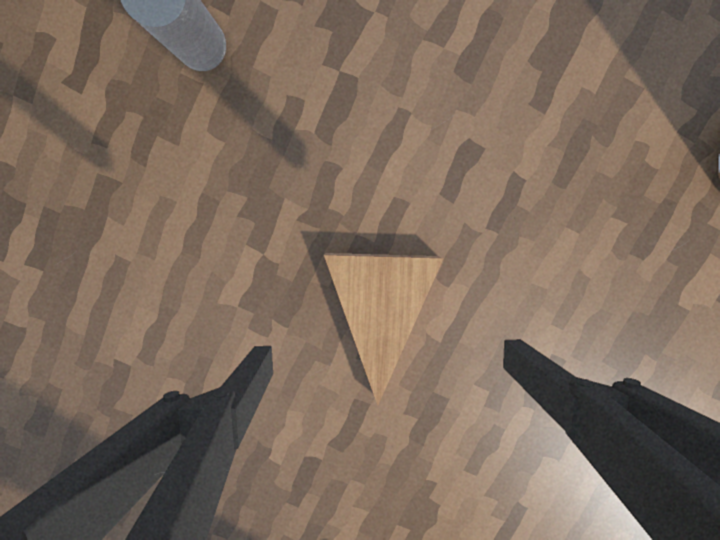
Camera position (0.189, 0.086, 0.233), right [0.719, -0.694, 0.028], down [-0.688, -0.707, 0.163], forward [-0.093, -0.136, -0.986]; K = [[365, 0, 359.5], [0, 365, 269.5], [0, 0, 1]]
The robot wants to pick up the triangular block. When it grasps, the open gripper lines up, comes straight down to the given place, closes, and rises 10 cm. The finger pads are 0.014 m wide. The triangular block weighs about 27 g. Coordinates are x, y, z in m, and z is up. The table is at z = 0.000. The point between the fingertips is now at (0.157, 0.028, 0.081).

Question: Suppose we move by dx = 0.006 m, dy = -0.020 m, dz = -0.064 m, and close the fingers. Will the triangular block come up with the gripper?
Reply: No
